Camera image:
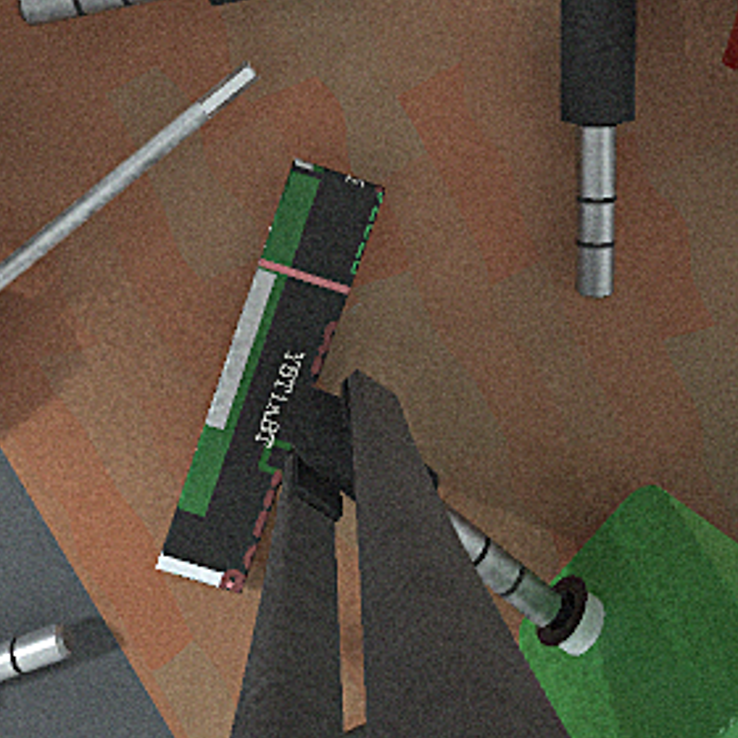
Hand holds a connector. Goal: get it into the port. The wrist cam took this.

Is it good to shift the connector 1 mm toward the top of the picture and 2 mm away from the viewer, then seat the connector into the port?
Not yet. Swing the connector's back end 4° toward the bottom of the picture, pivoting on its tip. Then make that move, and guide it straight in.
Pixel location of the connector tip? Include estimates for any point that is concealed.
[551, 612]
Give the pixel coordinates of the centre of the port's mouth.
[561, 610]
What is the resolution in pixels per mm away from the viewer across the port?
3.5
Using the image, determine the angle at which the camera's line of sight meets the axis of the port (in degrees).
58
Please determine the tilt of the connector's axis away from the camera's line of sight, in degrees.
58
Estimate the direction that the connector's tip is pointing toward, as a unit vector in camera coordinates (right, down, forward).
[0.76, 0.64, 0.11]
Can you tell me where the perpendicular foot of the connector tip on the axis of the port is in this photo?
[549, 601]
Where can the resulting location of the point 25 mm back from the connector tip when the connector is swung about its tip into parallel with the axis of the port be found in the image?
[430, 528]
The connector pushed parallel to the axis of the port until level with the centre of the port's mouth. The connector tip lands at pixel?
[563, 620]
